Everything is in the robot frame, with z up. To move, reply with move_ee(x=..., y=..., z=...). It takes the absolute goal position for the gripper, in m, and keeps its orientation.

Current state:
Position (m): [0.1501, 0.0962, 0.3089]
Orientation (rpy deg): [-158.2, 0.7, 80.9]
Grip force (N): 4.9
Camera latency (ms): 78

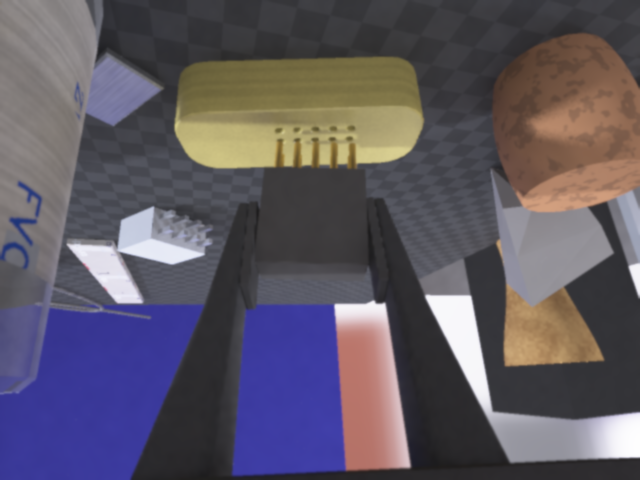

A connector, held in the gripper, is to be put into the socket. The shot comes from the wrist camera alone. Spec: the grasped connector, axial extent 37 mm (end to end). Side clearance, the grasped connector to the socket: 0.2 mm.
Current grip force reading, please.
4.9 N
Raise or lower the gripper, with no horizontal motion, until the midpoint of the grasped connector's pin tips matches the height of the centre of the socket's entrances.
move_ee(x=0.1501, y=0.0962, z=0.3038)
